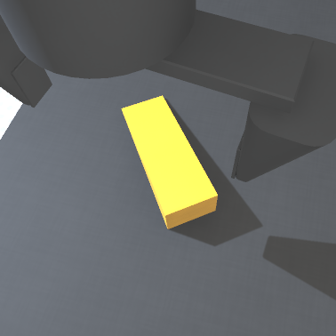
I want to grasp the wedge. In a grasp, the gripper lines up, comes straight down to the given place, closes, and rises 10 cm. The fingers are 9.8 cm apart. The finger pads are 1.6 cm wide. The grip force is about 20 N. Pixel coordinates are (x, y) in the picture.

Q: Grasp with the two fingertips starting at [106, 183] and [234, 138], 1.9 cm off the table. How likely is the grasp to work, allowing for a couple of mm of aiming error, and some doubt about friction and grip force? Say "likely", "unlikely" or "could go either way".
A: could go either way
